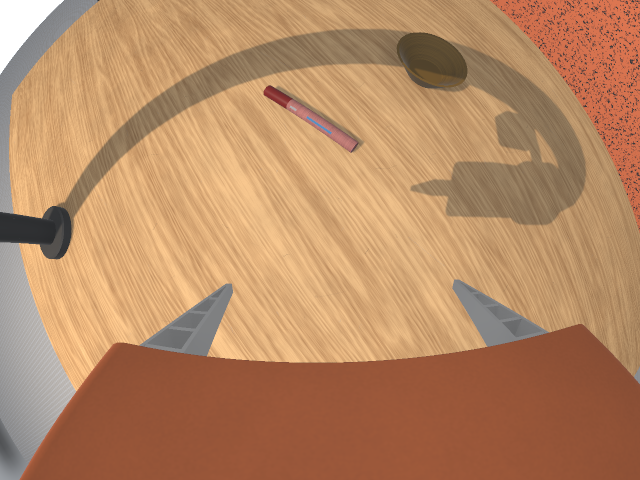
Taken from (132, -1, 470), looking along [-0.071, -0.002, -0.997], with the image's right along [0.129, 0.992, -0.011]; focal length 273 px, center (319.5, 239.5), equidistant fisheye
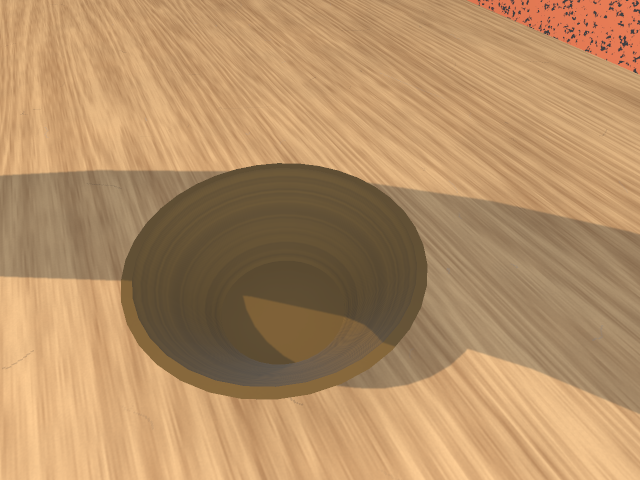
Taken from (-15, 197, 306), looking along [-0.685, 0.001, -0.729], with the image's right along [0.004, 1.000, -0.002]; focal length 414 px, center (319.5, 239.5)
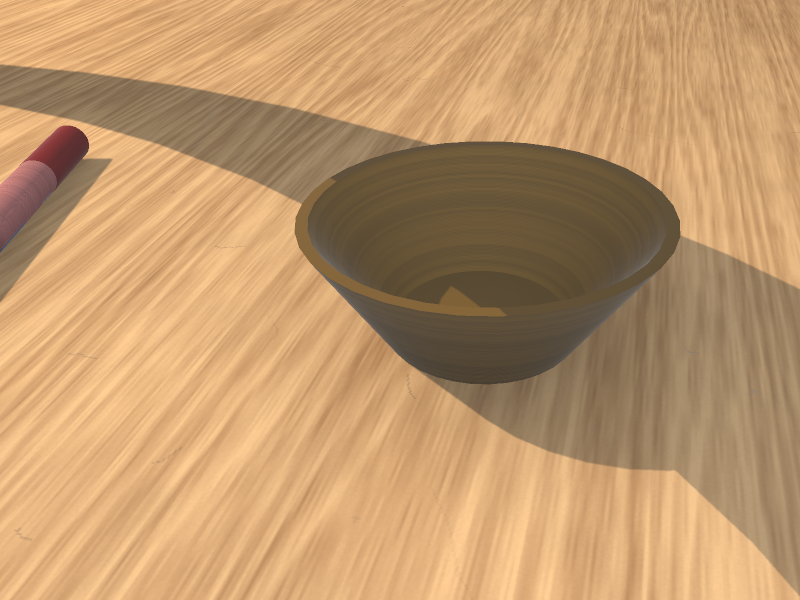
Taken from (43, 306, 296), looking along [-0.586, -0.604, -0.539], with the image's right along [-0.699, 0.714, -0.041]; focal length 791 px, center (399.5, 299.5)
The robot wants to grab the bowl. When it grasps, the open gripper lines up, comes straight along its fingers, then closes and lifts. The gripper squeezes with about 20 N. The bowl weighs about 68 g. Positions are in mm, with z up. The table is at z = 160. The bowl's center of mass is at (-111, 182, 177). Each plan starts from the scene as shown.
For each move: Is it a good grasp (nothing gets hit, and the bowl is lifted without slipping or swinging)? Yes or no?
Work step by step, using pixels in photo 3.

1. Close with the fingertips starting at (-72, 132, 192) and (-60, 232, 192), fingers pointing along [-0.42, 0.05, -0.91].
Open fingertips: (263, 224) and (516, 391)
Their height above the table: 32 mm
Way in: clear.
The fingers overlap it by 7 mm from their tips.
They meet a corner or a slope.
That's too steep for friction to hold.
Answer: No

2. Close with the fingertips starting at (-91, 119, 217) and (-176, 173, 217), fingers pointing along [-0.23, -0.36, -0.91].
Open fingertips: (275, 114) and (593, 76)
Their height above the table: 57 mm
Way in: clear.
Between the pads: nothing. They close 20 mm short of it.
Answer: No
